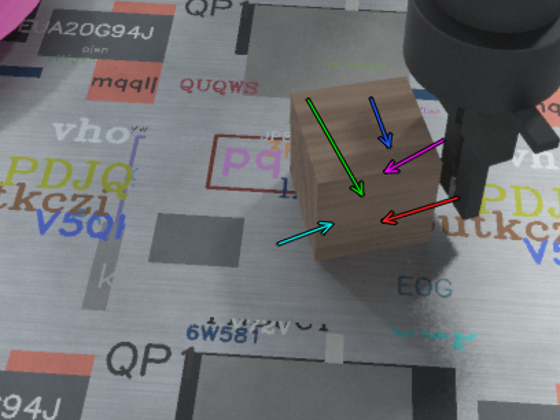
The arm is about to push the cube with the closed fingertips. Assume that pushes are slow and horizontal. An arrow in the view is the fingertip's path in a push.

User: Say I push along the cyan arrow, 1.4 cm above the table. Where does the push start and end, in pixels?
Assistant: From (278, 243) to (331, 224)

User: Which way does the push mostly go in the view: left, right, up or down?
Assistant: right

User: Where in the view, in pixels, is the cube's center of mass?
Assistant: (360, 167)

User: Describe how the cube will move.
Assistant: It slides, and turns counterclockwise by about 10° (seen from above).
